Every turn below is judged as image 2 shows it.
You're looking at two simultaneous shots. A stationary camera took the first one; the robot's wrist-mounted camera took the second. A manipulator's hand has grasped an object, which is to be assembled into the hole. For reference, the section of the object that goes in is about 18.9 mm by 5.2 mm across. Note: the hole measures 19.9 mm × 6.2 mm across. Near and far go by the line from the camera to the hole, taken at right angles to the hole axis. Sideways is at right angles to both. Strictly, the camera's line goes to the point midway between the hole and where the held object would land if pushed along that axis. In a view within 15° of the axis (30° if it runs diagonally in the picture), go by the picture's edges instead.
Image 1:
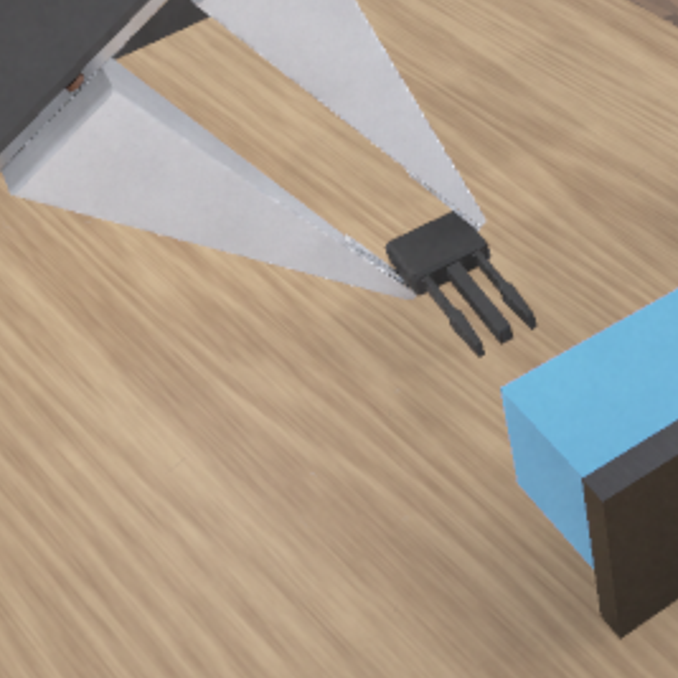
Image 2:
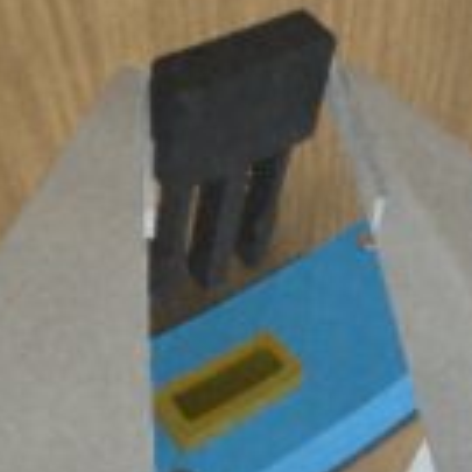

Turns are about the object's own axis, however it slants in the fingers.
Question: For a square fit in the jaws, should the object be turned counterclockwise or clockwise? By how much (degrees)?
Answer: 28° clockwise
